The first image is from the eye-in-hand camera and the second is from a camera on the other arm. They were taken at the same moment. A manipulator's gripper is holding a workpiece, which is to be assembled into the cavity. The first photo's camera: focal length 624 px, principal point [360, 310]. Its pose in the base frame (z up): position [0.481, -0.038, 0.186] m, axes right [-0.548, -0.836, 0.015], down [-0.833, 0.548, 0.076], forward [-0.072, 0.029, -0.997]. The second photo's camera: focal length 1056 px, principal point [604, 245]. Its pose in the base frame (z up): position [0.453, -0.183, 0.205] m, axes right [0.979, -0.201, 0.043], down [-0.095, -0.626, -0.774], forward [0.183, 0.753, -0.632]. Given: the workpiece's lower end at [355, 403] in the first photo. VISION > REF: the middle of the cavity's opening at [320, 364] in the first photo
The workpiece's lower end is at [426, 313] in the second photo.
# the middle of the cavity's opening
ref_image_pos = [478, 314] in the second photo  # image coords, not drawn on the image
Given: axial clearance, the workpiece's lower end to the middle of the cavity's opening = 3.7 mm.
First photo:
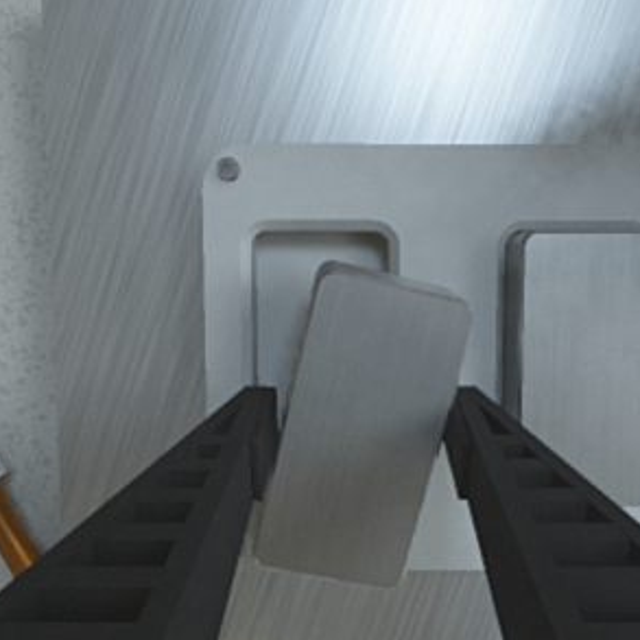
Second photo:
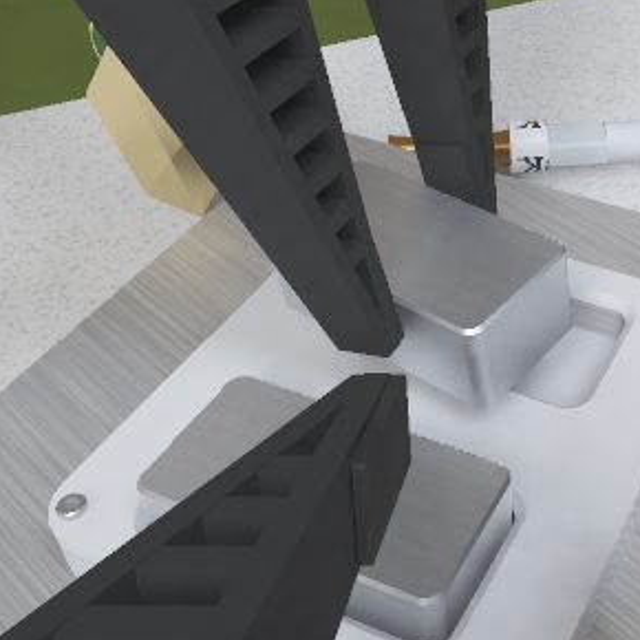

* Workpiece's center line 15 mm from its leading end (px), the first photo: [360, 428]
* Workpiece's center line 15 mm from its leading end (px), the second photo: [414, 256]
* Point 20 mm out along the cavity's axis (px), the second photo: [474, 239]
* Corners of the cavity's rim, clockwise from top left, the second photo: [394, 237], [631, 308], [577, 405], [319, 320]
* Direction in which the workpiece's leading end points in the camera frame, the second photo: [0.05, 0.77, 0.64]
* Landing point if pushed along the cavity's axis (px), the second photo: [427, 326]
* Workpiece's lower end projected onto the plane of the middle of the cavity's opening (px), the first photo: [355, 399]

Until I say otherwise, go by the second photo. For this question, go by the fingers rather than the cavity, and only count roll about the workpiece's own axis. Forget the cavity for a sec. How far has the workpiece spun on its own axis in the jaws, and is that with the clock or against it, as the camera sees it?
14 degrees with the clock

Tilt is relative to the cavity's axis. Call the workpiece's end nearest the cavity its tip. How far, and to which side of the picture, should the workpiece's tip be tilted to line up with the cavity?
6° to the left

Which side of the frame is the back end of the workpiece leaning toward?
Left

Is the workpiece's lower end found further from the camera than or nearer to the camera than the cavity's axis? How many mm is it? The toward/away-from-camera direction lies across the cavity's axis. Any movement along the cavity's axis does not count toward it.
Nearer, 3 mm

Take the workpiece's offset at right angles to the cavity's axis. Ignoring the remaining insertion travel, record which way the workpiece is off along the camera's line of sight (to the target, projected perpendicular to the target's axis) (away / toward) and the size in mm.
Toward, 3 mm

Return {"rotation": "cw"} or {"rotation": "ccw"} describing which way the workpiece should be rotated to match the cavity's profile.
{"rotation": "ccw"}

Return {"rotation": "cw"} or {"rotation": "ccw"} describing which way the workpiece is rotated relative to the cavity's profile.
{"rotation": "cw"}
